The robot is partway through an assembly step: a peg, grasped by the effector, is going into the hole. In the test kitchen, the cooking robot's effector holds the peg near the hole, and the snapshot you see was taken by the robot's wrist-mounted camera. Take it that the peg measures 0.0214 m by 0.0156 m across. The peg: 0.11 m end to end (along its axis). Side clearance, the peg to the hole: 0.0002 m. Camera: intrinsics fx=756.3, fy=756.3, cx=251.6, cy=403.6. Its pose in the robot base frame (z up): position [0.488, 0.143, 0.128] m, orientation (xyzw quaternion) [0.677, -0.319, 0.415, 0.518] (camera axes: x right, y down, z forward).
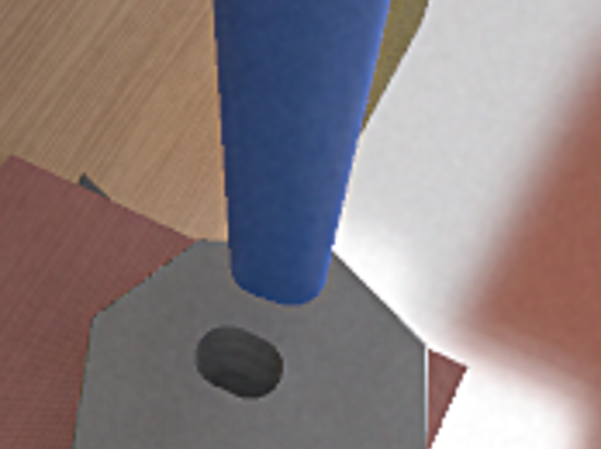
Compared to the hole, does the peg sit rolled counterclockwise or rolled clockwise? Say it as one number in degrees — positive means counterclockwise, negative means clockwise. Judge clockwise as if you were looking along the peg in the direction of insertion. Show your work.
Across its leading end, its midline runs from (232, 252) to (324, 284)
Matched to the hole, that would run from (235, 248) to (322, 288)
So it's rolled about 6° counterclockwise
=> +6

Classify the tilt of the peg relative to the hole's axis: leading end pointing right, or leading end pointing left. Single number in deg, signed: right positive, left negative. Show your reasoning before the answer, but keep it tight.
Leading end at (278, 268)
50 mm back along its center line: (289, 129)
If it were straight, that would be at (297, 111)
The difference has a component of 6.6 px left
At about 6.52 px/mm, that's 6.6 / 6.52 = 1.0 mm
Its back end leans asin(1.0 / 50) = 1° that way, so its leading end points right
=> +1

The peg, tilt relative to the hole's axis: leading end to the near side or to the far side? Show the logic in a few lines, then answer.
If it were straight, the peg would be seen about 28° from end-on
It's seen about 25° from end-on
Its back end leans 28 - 25 = 3° to the near side, so its leading end points to the far side
=> far side

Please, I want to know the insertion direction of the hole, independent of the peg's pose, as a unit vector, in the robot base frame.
[-0.06, -1.00, 0.00]

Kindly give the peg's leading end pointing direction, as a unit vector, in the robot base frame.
[0.01, -1.00, -0.01]

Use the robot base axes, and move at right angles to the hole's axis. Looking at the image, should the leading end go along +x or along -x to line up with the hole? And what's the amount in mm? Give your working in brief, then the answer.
Move right ≈ -7.3 mm, along [0.39, -0.02, 0.92]
Move to the far side ≈ -14.4 mm, along [0.92, -0.06, -0.39]
x: -7.3 × 0.39 + -14.4 × 0.92 = -16.1 mm
=> -x, 16.1 mm

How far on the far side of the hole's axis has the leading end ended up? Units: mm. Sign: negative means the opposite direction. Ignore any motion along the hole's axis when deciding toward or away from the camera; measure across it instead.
+14.4
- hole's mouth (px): (238, 361)
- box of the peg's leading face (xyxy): [230, 231, 326, 305]
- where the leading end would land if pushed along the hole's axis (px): (273, 309)
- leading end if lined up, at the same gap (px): (239, 326)
